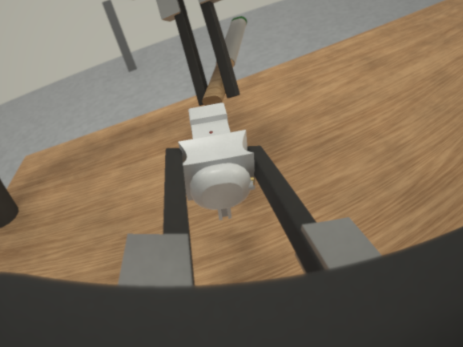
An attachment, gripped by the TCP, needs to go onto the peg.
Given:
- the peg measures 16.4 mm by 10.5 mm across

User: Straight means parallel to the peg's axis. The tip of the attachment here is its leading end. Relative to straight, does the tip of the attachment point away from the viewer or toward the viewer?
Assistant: away
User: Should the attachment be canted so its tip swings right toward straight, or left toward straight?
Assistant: Right
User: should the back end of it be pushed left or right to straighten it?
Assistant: left
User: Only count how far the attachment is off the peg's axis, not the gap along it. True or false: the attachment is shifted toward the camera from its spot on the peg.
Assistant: True
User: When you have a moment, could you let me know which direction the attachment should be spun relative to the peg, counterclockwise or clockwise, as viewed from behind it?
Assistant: Counterclockwise
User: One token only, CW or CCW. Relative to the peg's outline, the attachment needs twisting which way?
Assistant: CCW
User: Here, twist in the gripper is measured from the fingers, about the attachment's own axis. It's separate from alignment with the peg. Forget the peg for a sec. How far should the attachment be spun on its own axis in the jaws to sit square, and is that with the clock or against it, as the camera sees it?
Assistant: 11 degrees with the clock
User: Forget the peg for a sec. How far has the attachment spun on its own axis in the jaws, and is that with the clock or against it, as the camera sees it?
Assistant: 11 degrees against the clock
